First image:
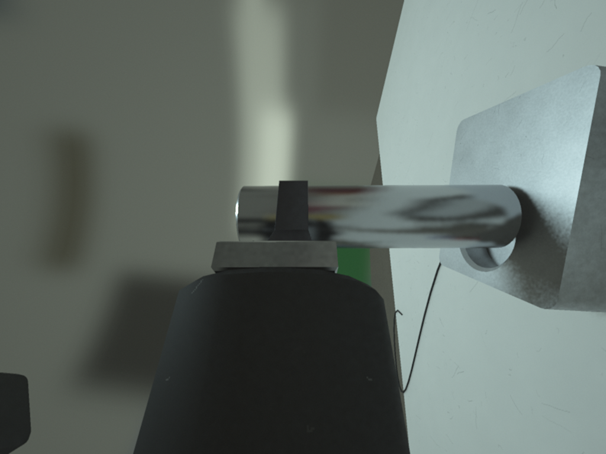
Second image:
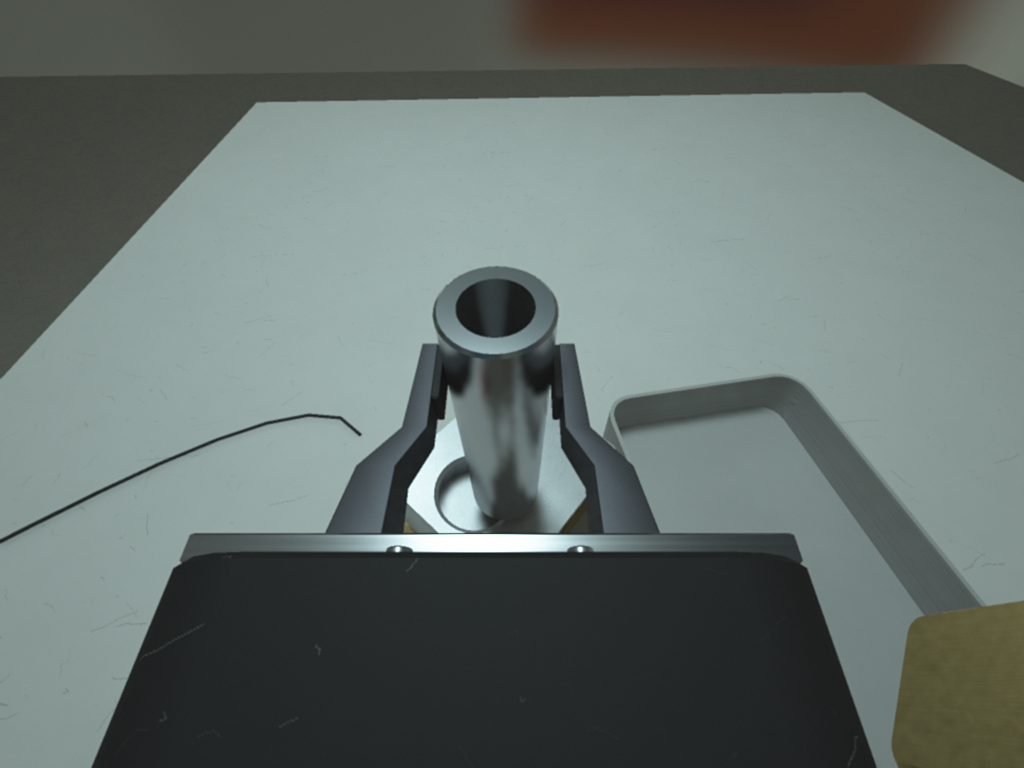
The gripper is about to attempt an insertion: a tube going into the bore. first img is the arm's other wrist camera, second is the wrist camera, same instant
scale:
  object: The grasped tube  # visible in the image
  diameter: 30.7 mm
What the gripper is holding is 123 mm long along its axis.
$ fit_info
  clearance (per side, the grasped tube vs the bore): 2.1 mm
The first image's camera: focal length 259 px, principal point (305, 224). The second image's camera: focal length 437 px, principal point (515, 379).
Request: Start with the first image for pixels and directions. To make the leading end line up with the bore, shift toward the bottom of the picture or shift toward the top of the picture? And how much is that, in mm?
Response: Down, 10 mm
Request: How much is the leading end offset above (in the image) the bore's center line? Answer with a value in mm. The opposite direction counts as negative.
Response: 10
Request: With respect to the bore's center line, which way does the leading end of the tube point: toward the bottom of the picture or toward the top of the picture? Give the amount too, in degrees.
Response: Up, 5°
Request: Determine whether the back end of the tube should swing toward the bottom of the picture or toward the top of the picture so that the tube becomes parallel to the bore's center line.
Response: Up
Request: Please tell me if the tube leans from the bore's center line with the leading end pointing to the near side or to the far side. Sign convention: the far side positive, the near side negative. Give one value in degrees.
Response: -5
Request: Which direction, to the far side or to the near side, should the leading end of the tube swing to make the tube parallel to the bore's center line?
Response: Far side
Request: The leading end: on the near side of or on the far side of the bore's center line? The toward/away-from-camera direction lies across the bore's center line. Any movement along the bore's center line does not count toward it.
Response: Near side
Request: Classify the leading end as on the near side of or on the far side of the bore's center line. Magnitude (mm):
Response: Near side, 10 mm
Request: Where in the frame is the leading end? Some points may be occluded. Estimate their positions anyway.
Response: (495, 216)
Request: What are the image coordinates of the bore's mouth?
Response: (483, 234)
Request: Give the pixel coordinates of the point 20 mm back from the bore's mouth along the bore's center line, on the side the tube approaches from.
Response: (447, 231)
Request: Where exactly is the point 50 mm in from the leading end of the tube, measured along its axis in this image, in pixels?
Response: (392, 216)
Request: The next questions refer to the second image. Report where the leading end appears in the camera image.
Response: (505, 487)
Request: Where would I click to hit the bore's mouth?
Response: (475, 492)
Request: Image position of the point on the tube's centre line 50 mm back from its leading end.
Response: (502, 440)
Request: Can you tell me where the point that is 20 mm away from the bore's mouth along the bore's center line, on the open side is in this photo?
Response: (477, 475)
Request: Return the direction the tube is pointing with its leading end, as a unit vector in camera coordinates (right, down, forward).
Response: [0.00, 0.56, 0.83]
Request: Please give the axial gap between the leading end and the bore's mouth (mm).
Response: 3 mm
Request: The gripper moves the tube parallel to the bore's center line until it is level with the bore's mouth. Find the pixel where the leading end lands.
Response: (504, 490)
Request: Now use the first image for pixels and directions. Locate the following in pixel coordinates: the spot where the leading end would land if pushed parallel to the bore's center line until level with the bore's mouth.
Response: (501, 216)
